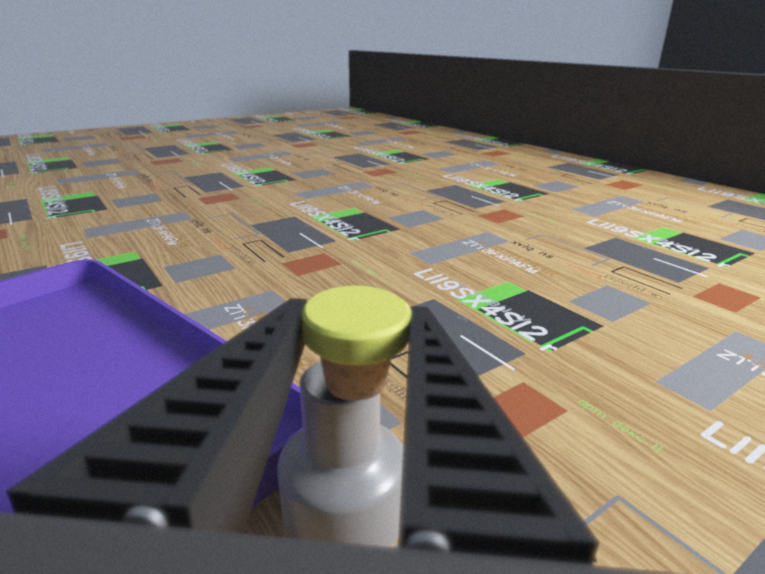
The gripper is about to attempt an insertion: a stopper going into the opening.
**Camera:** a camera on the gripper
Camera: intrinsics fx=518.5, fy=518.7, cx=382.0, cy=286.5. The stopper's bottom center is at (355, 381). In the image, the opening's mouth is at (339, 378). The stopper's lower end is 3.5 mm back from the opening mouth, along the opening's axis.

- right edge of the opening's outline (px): (374, 377)
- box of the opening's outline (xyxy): [304, 359, 374, 401]
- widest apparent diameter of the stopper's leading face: 60 px
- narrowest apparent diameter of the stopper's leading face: 36 px
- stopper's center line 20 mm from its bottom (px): (356, 319)
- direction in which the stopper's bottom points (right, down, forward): [-0.04, 0.90, 0.43]
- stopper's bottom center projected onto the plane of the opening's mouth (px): (355, 391)
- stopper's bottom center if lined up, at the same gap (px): (339, 369)

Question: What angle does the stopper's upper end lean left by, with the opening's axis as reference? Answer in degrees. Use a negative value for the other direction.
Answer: -2

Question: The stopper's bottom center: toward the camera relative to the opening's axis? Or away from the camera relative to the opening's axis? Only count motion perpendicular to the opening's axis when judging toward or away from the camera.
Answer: toward

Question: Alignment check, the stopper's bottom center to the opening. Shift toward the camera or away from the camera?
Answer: away

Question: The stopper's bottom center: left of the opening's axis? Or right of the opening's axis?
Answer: right

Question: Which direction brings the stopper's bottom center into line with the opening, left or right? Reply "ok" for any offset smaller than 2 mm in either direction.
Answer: left
